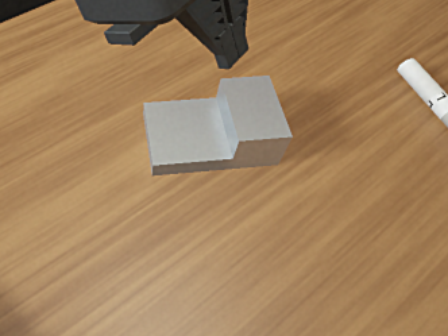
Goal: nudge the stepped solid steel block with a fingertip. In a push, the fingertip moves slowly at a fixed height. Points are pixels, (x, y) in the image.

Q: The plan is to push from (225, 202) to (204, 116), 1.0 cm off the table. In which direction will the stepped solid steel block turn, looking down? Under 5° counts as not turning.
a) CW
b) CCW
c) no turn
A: a
